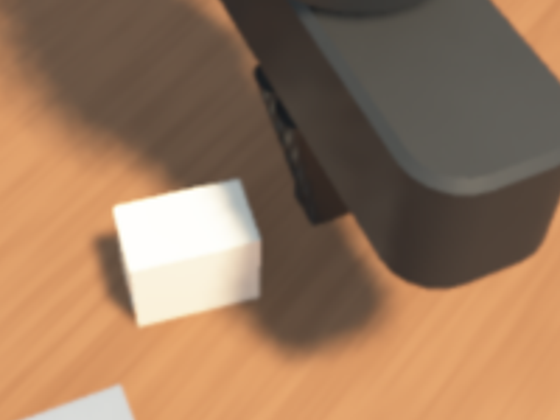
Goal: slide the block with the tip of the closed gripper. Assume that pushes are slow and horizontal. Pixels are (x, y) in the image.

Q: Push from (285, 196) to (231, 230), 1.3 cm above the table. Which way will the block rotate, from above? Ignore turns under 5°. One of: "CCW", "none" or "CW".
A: none
